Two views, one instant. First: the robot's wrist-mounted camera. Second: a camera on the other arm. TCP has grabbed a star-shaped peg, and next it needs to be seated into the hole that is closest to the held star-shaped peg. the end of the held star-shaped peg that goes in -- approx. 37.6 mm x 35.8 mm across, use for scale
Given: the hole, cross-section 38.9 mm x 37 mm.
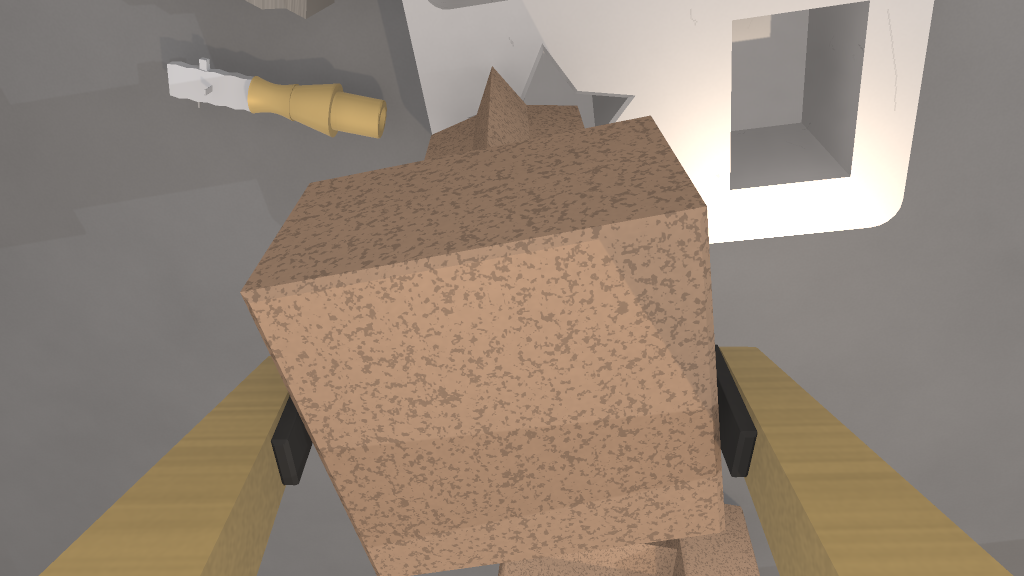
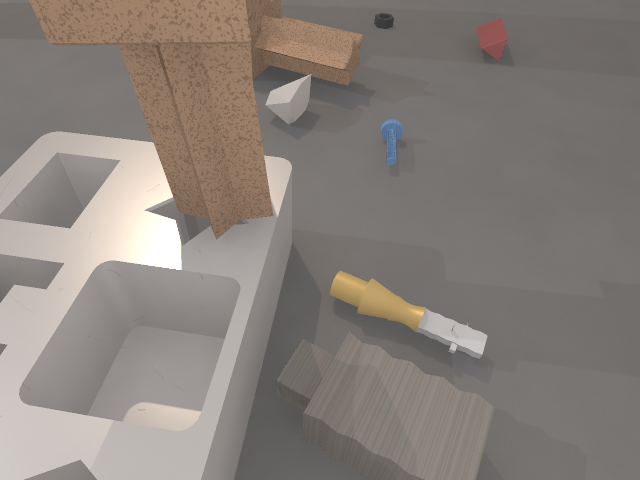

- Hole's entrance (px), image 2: x=201, y=205
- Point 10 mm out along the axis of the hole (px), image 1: x=552, y=146

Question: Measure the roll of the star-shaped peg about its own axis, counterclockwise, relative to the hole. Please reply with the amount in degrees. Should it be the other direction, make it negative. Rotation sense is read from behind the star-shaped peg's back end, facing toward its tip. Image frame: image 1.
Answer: 3
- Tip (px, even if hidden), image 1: x=508, y=141
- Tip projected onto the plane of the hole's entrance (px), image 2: x=230, y=208
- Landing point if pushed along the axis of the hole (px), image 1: x=508, y=139
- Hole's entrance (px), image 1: x=553, y=133
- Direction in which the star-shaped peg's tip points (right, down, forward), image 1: [-0.01, -0.52, 0.86]
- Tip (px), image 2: x=229, y=205
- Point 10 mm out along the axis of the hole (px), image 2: x=197, y=186

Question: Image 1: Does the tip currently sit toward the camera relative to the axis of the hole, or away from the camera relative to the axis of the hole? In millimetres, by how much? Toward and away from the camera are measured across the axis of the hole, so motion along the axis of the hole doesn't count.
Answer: Away, 3.4 mm
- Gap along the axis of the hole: 1.5 mm

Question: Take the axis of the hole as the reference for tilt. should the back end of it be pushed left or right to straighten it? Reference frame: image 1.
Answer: left

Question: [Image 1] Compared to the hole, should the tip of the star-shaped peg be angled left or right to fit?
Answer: Right.
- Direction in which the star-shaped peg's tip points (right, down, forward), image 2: [0.06, 0.70, 0.72]
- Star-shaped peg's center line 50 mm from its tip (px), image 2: x=201, y=88

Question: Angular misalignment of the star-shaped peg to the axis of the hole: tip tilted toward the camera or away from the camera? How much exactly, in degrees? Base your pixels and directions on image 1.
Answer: Away, 1°

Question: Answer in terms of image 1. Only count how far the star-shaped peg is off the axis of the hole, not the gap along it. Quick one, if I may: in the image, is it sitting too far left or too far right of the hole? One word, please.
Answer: left

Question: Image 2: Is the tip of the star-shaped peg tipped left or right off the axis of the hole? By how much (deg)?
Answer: Right, 4°

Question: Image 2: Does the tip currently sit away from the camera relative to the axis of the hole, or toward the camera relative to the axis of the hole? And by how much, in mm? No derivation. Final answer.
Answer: Toward, 4.5 mm
